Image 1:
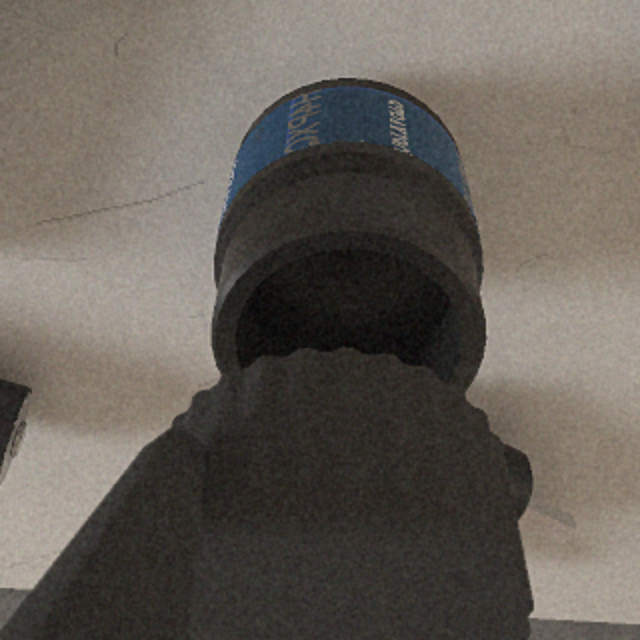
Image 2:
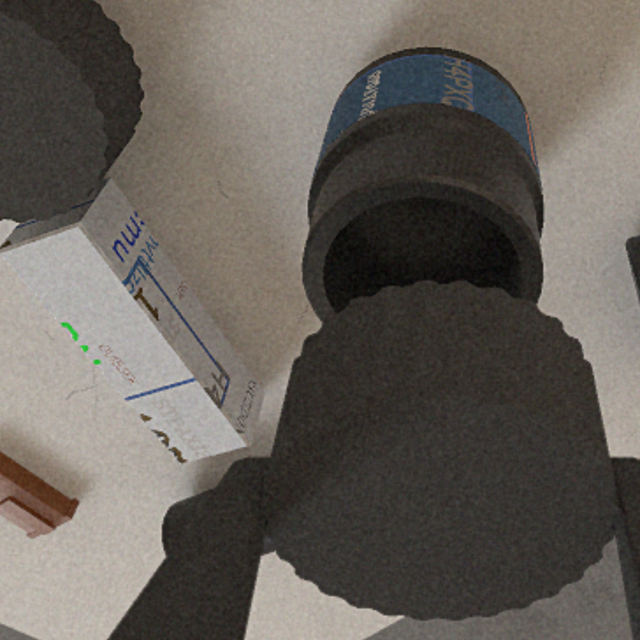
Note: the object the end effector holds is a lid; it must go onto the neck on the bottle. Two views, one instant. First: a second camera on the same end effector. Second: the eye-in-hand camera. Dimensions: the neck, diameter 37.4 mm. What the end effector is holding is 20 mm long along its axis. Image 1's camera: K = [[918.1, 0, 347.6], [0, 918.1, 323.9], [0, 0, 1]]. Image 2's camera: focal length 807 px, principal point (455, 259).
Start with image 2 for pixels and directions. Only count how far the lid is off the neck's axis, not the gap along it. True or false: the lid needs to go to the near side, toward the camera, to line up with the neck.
True
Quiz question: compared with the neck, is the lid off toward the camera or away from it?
Away from it
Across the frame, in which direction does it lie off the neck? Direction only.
right
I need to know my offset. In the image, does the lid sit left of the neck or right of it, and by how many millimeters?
Right of it, 3.5 mm
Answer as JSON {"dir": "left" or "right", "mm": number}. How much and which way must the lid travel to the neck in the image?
{"dir": "left", "mm": 3.5}
